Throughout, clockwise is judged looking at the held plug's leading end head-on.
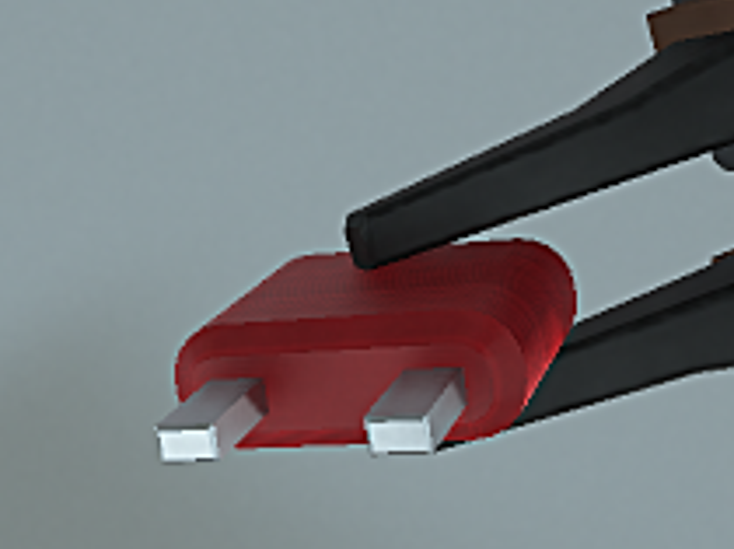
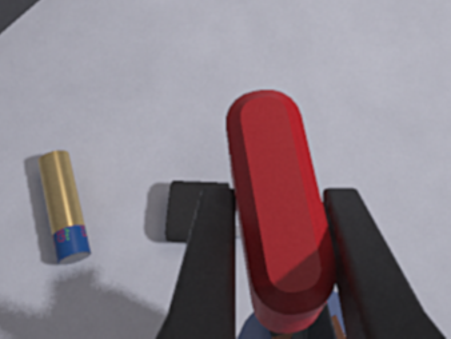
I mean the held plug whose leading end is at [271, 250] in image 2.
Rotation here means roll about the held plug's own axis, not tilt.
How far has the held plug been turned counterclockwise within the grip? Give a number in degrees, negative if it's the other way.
-9
